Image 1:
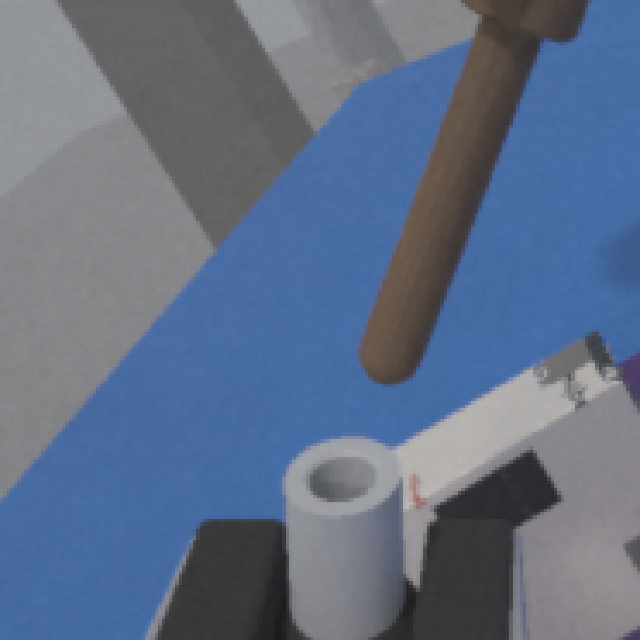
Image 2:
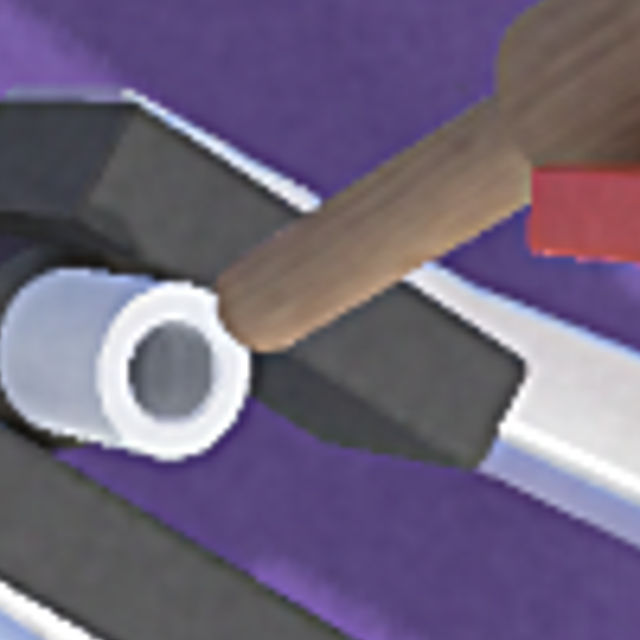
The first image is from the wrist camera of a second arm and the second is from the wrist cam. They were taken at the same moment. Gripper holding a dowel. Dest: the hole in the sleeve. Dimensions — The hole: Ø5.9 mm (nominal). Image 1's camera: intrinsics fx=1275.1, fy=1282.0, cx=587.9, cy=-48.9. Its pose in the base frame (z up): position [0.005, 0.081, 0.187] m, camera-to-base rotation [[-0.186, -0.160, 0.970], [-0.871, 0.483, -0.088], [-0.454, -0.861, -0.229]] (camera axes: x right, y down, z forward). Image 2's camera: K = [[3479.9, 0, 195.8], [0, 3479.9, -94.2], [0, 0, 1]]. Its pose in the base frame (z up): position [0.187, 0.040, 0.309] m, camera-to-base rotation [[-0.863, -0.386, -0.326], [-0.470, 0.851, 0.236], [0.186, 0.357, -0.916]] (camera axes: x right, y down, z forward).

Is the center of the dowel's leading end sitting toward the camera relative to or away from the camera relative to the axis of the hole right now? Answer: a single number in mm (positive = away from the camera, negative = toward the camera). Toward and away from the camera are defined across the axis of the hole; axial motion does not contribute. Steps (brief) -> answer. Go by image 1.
Image 1: tip at [380, 379], hole at [343, 475]
Image 2: tip at [239, 315], hole at [174, 370]
Let g be the gap along the axis, d the offset away from image 1's camera, and s the offset to the right in image 1
s ≈ 3.5 mm
In image 1 it looks 7.4 mm out along the axis: 0.78 g + 0.62 d - 0.01 s = 7.4
In image 2 it looks 3.0 mm out along the axis: 0.5 g - 0.86 d + 0.14 s = 3.0
Solving: g = 8.1 mm, d = 1.8 mm
So: 1.8

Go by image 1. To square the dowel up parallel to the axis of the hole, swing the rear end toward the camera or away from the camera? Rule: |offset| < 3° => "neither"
Toward

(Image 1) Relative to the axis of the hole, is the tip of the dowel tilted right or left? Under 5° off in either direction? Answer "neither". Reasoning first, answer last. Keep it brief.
Tip at [380, 379]
30 mm back along its center line: [499, 63]
If it were straight, that would be at [370, 59]
The difference has a component of 132.0 px right
At about 12.09 px/mm, that's 132.0 / 12.09 = 10.9 mm
Its rear end leans asin(10.9 / 30) = 21° that way, so its tip points left
So: Left

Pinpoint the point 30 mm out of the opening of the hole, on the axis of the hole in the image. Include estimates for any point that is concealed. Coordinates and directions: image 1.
[329, 163]

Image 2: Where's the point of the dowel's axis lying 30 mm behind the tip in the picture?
[536, 133]

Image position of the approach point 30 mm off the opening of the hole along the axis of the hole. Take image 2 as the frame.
[458, 427]

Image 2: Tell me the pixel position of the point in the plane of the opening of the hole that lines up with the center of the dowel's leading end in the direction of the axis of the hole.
[170, 304]

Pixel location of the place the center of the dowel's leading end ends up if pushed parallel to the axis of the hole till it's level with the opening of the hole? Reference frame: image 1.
[382, 457]
